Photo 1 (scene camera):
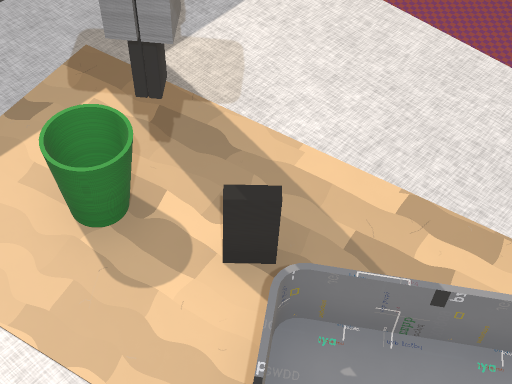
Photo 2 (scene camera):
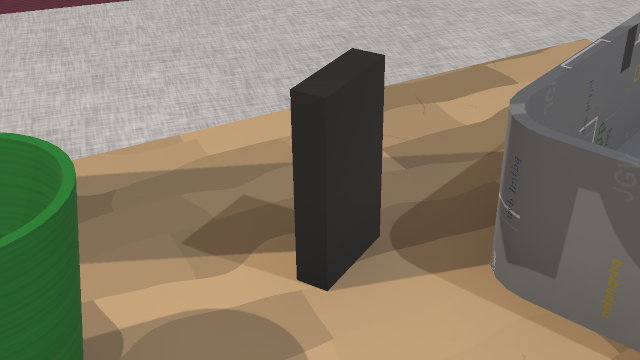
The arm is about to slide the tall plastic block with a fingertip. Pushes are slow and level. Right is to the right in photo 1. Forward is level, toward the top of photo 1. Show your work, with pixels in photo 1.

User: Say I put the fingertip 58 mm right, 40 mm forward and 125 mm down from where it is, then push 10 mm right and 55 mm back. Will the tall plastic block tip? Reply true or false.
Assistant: Center of mass: [250, 226]
Path: [239, 169] to [250, 223]
The push is 43 mm up, and the edge of the base is 7 mm past the center of mass.
Tipping takes table friction over about 0.2, and most tables have more.
Answer: true
